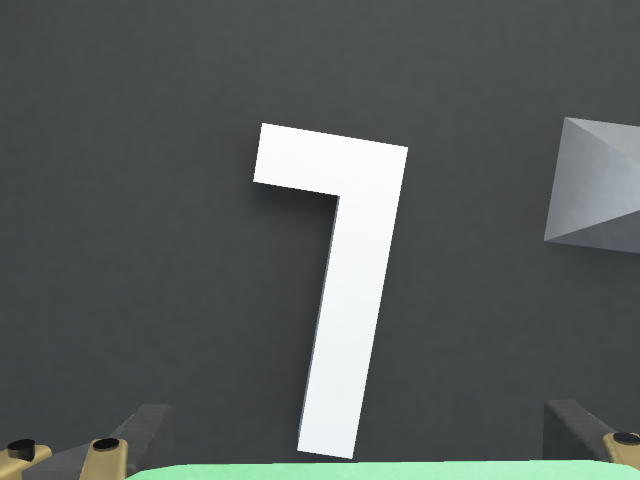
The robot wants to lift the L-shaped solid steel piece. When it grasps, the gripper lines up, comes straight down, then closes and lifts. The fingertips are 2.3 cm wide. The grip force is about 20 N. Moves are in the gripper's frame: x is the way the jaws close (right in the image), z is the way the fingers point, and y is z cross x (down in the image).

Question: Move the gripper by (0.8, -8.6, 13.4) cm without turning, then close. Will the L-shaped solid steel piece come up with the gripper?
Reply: No

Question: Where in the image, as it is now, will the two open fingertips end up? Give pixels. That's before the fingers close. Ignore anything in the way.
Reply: (258, 107) and (455, 106)

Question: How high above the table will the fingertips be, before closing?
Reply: 1.1 cm
